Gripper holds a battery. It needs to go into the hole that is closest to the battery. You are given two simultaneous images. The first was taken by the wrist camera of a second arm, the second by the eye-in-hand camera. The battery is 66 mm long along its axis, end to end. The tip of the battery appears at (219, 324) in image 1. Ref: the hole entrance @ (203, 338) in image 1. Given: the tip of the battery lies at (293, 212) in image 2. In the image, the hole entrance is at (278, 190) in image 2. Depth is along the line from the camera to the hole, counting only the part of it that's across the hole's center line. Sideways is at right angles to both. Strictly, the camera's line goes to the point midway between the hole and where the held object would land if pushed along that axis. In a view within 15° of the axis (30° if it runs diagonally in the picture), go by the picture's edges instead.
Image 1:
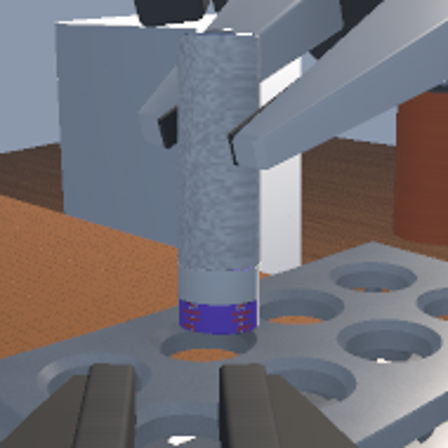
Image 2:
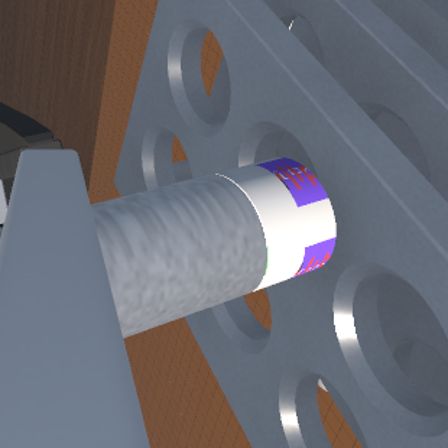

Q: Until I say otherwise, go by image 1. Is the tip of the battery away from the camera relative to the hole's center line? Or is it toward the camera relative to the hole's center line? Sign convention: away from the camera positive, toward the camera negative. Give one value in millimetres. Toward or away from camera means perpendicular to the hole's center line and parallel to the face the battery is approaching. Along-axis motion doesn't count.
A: 4.8

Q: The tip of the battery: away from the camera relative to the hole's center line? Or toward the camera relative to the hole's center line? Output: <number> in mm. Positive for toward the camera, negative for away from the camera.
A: -4.8

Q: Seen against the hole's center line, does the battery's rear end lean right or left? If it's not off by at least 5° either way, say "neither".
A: neither

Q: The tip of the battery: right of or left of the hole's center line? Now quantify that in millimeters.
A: 3.4 mm right

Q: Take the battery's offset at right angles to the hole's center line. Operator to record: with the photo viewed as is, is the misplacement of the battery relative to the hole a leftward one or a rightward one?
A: Rightward

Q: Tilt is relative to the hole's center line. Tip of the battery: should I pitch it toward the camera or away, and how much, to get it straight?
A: Away, 8.0°

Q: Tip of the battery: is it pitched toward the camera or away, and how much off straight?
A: Toward, 8.0°
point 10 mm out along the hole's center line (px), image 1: (203, 297)
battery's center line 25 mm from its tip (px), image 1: (219, 216)
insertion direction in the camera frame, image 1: [0.03, 0.98, 0.20]
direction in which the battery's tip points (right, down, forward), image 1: [0.00, 1.00, 0.06]
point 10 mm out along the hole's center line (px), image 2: (227, 202)
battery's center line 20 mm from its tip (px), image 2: (196, 242)
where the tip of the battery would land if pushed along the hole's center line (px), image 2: (299, 211)
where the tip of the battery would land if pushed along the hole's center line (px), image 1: (219, 330)

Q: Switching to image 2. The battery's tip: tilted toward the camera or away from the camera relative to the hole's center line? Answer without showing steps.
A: away
